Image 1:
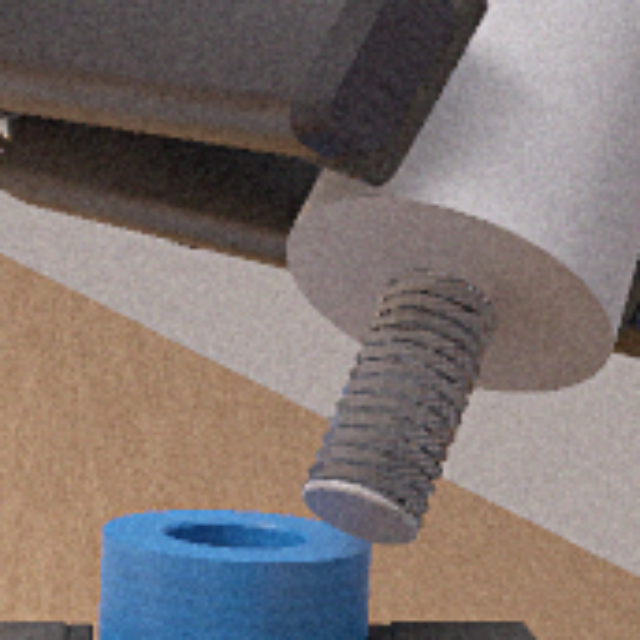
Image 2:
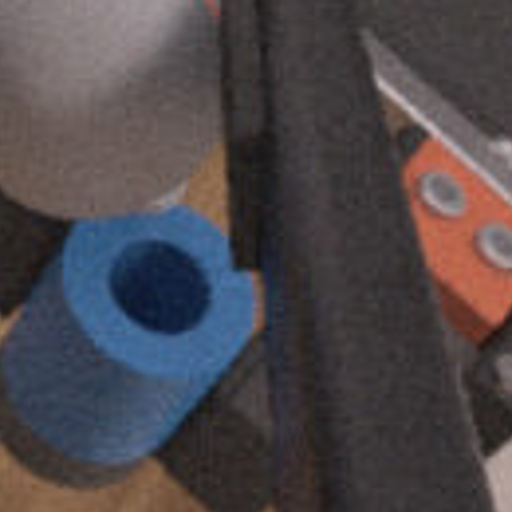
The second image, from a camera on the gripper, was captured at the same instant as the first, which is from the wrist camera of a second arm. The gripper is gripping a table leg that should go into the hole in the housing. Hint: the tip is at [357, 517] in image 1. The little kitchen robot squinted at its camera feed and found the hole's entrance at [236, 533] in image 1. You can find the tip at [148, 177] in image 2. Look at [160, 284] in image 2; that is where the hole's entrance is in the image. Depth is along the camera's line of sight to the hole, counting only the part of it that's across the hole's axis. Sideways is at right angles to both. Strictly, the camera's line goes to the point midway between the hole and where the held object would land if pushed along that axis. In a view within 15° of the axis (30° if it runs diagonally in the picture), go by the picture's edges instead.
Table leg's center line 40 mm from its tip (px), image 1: [544, 45]
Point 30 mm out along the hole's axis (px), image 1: [257, 86]
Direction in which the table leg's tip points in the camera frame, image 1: [-0.41, 0.82, -0.39]
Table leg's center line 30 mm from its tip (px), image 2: [56, 16]
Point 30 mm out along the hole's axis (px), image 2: [297, 99]
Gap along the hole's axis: 3 mm
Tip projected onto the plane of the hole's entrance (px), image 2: [138, 191]
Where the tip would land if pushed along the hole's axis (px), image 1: [355, 557]
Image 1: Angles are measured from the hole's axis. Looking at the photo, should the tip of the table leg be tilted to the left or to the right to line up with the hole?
To the right.
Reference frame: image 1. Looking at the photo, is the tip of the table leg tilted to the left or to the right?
To the left.
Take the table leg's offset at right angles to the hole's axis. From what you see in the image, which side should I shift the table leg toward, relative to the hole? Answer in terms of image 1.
The left
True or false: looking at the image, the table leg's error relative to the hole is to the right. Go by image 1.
True
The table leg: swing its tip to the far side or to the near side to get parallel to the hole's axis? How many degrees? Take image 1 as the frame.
Far side, 30 degrees
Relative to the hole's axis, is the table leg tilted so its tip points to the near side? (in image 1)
Yes
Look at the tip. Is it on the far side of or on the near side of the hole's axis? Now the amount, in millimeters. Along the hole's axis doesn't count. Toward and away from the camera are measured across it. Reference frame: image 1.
Near side, 5 mm
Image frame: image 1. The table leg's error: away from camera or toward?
Toward the camera.
